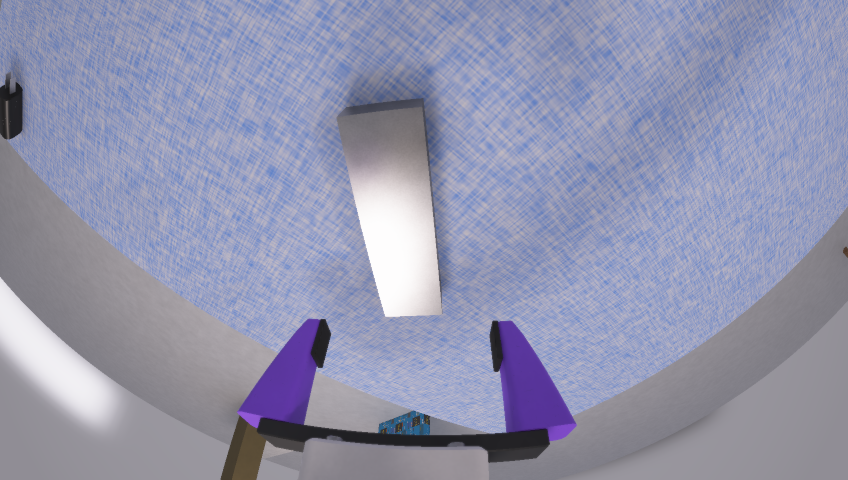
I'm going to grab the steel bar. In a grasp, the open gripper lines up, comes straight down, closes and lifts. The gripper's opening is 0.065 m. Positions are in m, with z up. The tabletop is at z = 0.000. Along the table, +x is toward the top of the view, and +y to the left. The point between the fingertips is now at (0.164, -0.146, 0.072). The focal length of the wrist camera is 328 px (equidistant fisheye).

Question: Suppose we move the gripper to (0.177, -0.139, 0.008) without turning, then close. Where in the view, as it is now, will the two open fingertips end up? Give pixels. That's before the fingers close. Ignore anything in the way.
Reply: (340, 211) and (464, 209)

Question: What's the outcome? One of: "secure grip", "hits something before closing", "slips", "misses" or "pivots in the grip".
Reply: secure grip

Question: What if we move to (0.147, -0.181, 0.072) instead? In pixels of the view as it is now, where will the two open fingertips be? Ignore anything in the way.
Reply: (415, 353) and (560, 348)

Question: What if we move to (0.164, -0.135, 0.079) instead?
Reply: (299, 337) and (463, 342)

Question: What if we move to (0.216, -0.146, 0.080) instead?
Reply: (287, 236) and (520, 234)

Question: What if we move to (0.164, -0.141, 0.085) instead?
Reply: (309, 352) and (481, 356)
